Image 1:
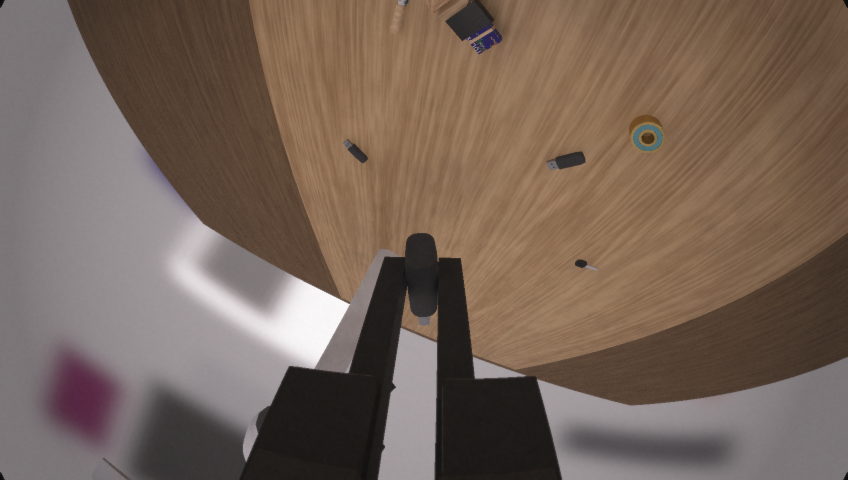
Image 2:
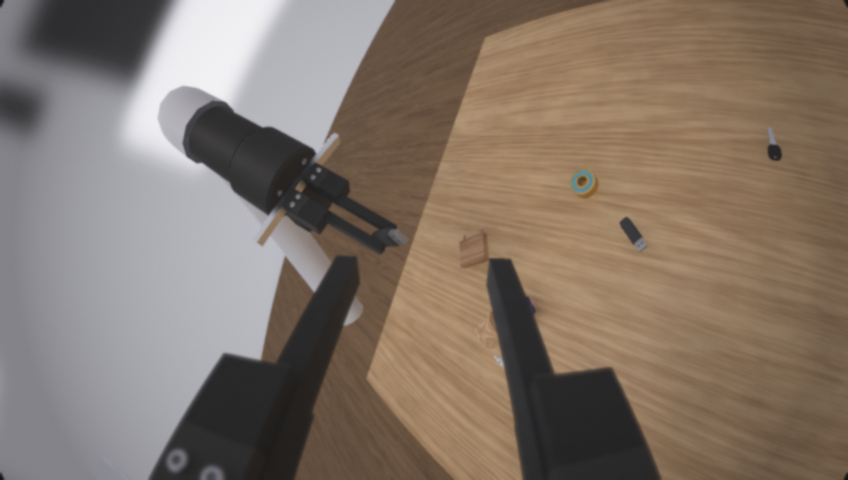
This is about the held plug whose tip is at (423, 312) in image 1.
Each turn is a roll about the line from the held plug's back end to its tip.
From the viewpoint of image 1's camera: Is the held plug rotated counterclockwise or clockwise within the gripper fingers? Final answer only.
counterclockwise
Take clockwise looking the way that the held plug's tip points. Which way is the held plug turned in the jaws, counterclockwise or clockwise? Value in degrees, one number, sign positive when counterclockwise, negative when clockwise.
4.7
